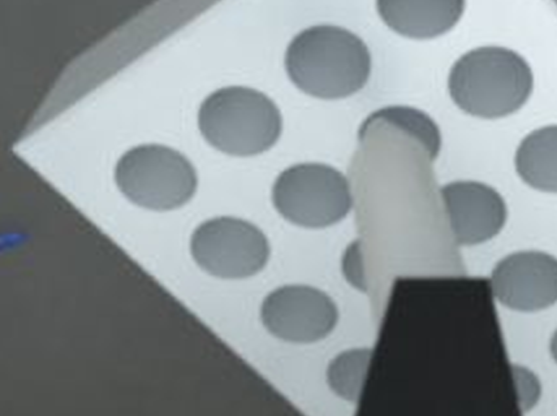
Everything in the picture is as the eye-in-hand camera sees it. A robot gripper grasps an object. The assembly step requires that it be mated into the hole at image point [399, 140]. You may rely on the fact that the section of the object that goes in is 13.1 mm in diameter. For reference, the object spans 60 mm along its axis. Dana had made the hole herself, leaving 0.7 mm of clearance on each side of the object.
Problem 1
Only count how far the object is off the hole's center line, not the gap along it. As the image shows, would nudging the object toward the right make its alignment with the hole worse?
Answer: No

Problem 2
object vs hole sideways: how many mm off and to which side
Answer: 4 mm, left

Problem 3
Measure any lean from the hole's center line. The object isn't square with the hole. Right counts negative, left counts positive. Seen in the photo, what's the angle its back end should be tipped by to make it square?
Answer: 11.5°

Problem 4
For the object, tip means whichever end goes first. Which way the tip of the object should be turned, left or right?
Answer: It should be turned to the right.

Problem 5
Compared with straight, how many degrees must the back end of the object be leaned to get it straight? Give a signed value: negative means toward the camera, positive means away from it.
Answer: +2.4°

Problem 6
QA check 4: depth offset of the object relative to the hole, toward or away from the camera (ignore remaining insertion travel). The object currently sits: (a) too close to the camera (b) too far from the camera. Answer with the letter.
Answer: a

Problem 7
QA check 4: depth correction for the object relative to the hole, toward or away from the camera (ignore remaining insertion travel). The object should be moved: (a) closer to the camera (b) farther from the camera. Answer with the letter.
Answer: b
